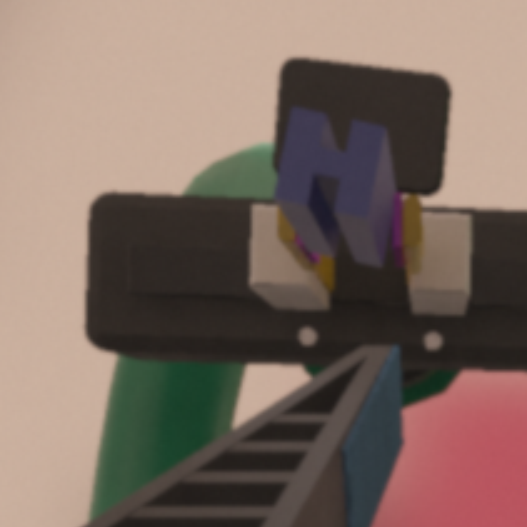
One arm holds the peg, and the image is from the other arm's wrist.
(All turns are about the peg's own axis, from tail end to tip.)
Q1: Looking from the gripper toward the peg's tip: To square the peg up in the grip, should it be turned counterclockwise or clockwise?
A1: clockwise
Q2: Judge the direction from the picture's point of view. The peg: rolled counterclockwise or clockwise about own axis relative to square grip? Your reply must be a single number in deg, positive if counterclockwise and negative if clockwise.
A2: -10
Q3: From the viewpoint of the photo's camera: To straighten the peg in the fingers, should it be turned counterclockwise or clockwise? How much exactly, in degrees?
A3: counterclockwise, 10°
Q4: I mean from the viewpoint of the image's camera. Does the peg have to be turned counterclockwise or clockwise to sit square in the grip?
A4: counterclockwise
